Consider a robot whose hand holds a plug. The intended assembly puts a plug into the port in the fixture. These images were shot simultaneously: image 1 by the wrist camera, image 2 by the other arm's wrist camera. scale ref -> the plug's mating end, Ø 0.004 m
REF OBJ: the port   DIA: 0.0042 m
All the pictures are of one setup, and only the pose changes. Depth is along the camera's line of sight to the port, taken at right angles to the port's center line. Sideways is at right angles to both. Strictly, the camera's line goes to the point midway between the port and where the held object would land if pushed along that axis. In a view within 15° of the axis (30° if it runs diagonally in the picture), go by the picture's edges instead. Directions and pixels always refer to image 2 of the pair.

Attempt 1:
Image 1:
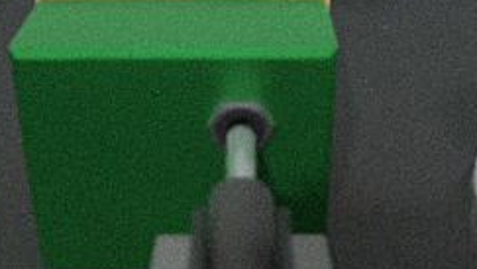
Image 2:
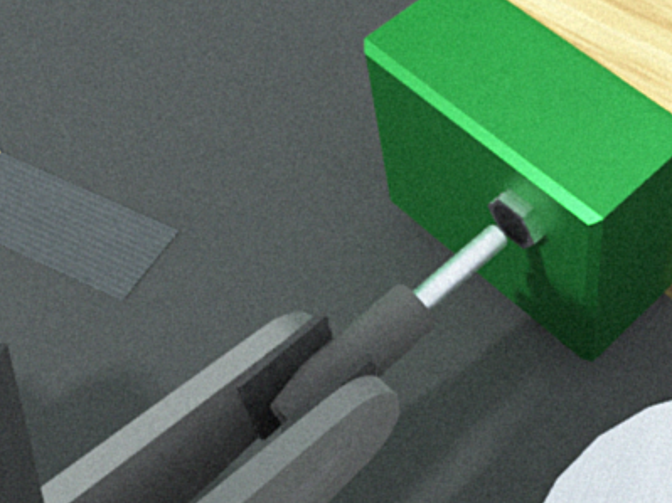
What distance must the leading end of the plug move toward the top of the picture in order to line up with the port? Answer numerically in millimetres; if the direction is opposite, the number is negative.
0
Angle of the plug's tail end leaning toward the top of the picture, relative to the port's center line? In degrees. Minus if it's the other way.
0.0
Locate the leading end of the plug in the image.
(500, 233)
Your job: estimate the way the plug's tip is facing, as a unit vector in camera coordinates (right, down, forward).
[0.68, -0.58, 0.45]

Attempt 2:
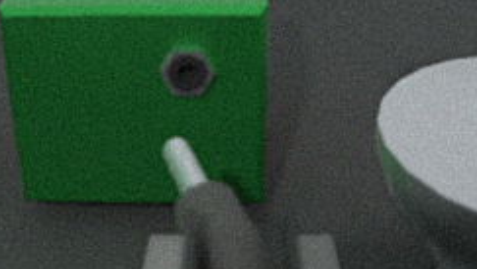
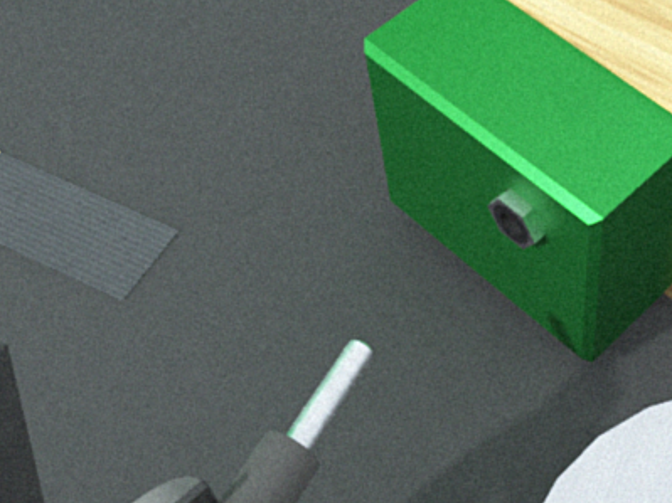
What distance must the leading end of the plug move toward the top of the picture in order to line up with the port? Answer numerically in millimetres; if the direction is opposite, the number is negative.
-1
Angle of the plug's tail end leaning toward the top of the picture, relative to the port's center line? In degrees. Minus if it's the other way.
-14.5
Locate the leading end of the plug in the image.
(363, 346)
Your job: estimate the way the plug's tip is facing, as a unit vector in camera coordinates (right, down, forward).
[0.43, -0.69, 0.58]
